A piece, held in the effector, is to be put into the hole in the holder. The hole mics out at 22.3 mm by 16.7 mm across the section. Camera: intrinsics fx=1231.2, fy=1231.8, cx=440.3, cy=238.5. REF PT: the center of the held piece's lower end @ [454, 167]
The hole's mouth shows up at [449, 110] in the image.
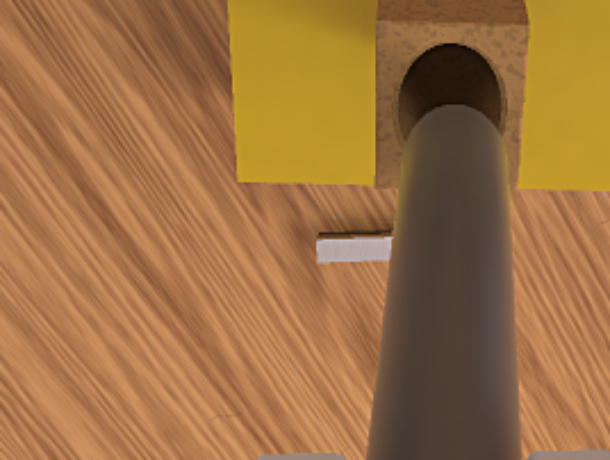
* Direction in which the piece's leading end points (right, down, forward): [0.03, -0.50, 0.87]
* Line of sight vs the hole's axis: 24 deg
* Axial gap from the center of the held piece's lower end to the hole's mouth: 10 mm
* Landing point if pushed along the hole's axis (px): [453, 138]
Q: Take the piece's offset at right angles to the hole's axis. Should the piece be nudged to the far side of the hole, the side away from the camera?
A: No
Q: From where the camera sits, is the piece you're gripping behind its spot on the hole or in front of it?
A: Behind
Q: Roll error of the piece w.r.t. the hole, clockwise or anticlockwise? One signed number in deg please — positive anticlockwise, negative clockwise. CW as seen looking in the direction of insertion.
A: 2
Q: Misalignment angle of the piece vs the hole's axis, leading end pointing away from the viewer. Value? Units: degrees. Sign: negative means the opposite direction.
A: 0
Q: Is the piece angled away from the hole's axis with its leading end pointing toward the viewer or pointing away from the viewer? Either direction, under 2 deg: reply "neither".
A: neither
